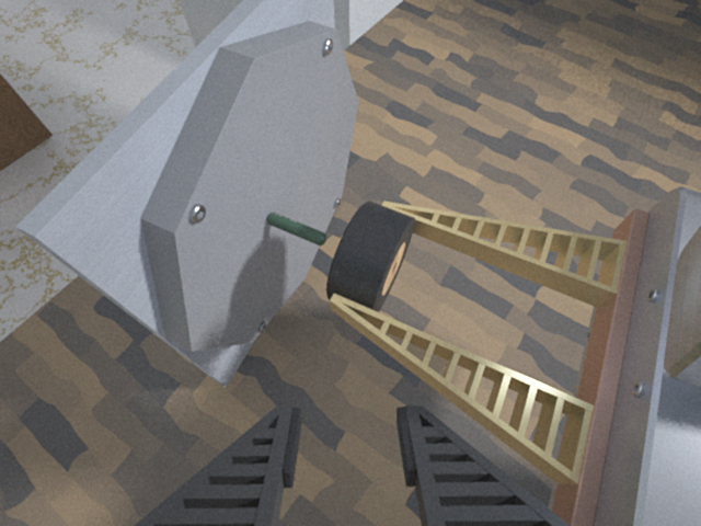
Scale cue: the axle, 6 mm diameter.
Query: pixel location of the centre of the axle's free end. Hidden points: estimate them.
(324, 240)
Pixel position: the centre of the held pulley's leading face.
(349, 250)
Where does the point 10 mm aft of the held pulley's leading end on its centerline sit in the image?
(371, 259)
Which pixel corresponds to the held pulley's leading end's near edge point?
(337, 245)
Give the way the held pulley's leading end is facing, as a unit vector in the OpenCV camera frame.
[-0.90, -0.38, 0.21]
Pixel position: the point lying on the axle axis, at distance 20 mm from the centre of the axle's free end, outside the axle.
(368, 258)
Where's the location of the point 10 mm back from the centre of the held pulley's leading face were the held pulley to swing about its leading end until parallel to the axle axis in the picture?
(371, 259)
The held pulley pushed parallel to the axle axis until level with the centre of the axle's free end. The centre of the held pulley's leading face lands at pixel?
(324, 240)
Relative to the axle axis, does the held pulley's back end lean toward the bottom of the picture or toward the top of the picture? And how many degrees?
0°
